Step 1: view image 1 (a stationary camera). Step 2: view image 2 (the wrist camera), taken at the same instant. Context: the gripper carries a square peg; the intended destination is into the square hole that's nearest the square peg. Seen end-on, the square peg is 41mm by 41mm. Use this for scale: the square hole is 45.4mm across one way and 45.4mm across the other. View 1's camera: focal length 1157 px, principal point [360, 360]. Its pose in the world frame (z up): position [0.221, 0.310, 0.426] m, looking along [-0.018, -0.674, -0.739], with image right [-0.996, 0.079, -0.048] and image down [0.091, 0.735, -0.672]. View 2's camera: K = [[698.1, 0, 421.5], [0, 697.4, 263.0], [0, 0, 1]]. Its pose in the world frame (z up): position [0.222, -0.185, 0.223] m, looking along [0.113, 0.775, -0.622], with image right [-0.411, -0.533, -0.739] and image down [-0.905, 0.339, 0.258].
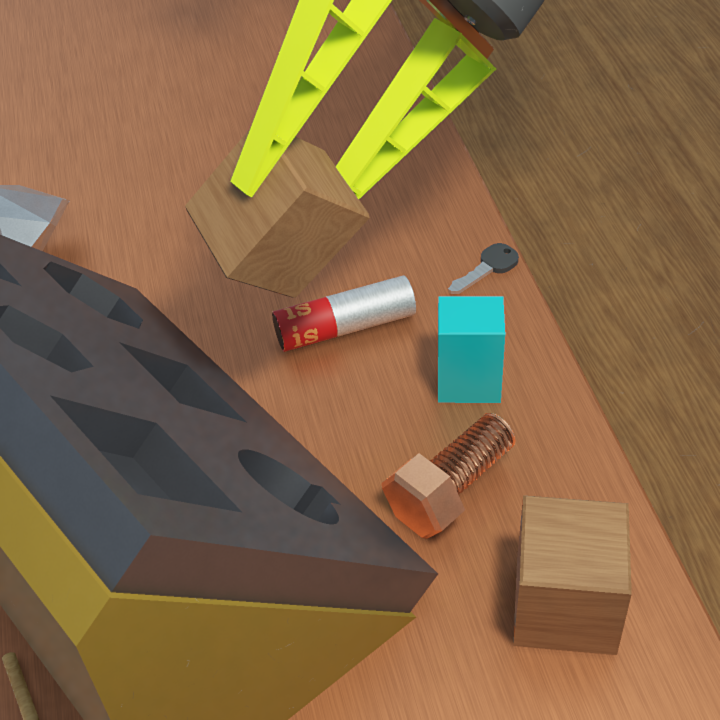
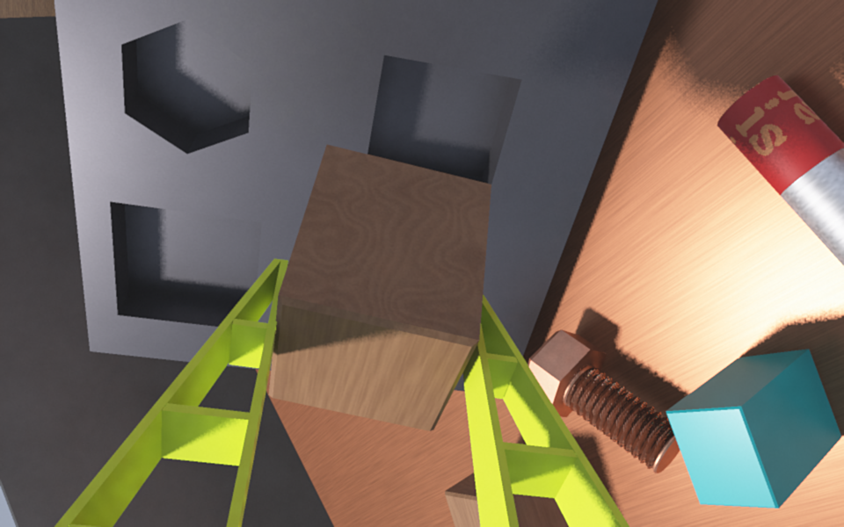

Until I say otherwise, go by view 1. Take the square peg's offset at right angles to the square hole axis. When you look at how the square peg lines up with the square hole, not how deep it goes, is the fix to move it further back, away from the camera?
Yes
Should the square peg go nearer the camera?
No
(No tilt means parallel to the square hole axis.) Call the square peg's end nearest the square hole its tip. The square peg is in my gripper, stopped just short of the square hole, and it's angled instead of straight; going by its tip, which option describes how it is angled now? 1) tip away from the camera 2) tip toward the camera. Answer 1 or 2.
1
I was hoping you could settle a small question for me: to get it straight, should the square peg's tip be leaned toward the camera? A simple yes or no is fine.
Yes
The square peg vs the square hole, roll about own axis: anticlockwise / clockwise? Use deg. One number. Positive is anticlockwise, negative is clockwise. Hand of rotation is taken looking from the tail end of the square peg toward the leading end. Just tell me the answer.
-2
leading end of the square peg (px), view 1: [239, 254]
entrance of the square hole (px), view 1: [184, 382]
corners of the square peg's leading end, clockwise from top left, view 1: [186, 210], [251, 233], [290, 297], [226, 277]
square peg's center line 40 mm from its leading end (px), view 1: [301, 183]
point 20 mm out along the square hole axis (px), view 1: [209, 344]
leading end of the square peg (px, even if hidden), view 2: [395, 217]
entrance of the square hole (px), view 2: [439, 131]
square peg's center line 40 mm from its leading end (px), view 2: [370, 342]
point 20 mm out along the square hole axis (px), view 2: [443, 158]
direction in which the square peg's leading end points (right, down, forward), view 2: [0.12, -0.75, 0.65]
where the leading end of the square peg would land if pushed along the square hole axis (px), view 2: [392, 122]
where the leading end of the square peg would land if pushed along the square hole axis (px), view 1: [158, 374]
